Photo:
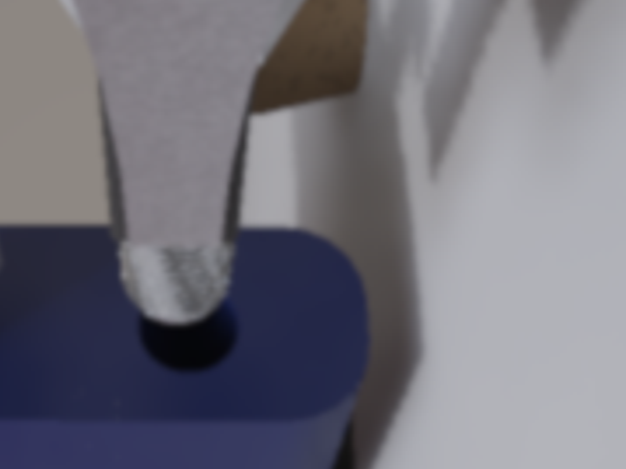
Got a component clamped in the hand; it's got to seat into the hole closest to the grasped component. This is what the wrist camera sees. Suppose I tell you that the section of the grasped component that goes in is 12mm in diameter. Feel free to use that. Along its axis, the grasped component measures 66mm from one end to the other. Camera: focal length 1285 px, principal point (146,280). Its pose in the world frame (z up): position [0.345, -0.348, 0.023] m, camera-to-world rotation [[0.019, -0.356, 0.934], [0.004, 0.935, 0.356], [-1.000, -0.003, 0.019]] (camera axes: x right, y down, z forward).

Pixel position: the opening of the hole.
(188,326)
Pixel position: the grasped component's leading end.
(176,274)
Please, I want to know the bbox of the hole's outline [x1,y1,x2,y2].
[138, 281, 238, 372]
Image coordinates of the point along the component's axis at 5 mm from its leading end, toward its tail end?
(177,254)
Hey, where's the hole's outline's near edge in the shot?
(187,373)
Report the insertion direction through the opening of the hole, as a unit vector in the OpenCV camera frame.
[0.02, 0.45, 0.89]
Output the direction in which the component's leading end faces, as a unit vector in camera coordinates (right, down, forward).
[0.01, 0.42, 0.91]
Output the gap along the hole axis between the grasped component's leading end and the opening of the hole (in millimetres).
15.6 mm
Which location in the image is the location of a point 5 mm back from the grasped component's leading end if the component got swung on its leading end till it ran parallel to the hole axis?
(177,253)
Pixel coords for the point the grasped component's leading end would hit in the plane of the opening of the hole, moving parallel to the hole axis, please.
(176,333)
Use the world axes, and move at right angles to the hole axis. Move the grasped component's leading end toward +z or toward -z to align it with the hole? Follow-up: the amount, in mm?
-z, 1.5 mm
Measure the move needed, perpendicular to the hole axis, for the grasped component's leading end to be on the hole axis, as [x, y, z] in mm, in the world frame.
[0.7, -0.6, -1.5]
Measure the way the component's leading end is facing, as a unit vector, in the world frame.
[0.70, 0.71, 0.00]
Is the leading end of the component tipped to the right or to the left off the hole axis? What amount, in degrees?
0°
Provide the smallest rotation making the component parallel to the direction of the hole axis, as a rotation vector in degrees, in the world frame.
[0, 0, 2]
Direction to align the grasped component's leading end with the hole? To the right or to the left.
Right
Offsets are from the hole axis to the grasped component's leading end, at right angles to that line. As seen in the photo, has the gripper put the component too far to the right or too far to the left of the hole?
It has put it too far to the left.
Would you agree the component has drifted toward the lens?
Yes
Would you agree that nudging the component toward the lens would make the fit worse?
Yes
